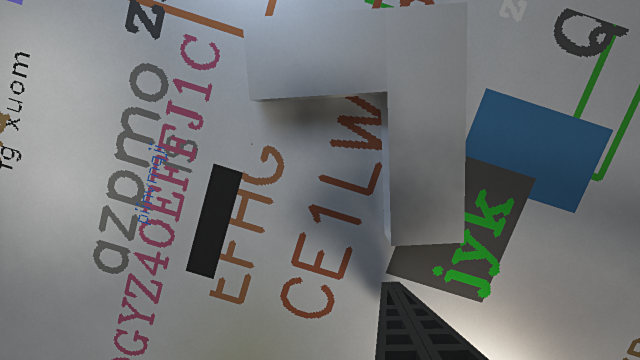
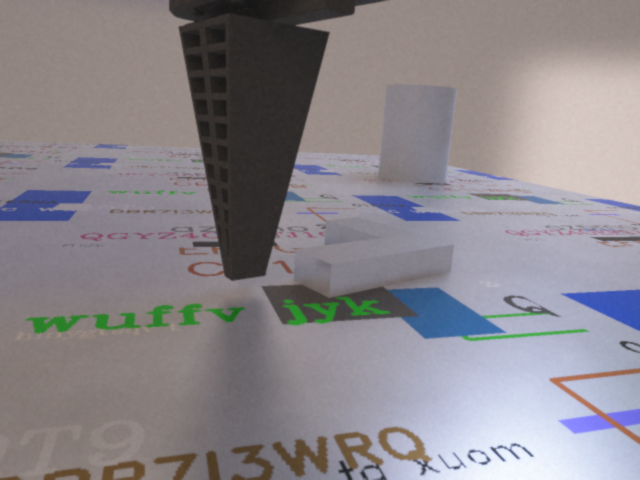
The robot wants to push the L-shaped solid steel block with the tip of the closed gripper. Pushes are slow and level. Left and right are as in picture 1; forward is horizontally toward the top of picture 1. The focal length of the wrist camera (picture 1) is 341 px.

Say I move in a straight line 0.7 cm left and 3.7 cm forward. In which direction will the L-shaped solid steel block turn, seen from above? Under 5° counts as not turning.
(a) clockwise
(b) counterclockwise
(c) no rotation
c

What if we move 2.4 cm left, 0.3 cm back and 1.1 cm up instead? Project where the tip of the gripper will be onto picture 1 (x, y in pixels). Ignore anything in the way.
[328, 323]

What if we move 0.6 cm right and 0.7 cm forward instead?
[406, 283]

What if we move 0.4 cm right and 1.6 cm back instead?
[399, 337]
